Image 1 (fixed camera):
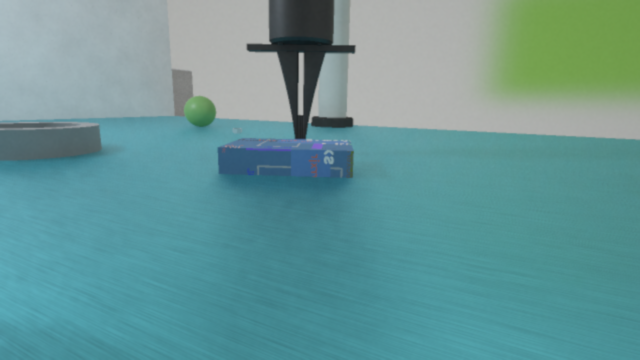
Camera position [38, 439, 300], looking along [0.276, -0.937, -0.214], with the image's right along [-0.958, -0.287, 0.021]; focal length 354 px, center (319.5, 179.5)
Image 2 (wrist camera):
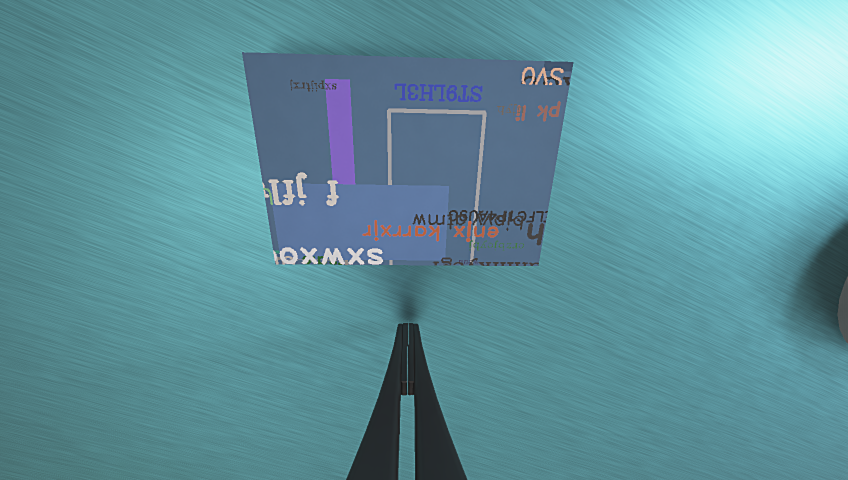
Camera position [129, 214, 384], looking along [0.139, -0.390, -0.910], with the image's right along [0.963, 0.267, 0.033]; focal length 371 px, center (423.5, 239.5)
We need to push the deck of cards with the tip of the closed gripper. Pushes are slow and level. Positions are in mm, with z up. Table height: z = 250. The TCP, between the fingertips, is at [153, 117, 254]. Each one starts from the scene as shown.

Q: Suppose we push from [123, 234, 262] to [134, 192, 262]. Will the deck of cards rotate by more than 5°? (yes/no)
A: no

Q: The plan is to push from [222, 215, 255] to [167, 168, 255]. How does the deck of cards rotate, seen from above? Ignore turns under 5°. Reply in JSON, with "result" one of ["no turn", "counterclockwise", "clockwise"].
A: {"result": "clockwise"}

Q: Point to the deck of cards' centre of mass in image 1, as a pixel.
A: [291, 155]

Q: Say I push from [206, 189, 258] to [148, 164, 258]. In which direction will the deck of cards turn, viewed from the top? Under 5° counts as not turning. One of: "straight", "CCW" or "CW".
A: CW

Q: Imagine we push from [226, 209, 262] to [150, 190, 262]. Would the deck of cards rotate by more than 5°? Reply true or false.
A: false

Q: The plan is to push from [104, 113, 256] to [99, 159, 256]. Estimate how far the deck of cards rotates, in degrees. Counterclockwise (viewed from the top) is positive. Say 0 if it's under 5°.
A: -14

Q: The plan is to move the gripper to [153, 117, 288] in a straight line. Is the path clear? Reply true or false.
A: true

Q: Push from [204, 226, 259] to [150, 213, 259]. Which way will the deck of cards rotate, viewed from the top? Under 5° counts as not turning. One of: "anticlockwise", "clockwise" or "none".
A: anticlockwise

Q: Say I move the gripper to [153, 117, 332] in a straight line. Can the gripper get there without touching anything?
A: Yes

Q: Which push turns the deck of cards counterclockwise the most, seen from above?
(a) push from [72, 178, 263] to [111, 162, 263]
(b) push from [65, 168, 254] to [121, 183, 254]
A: (a)
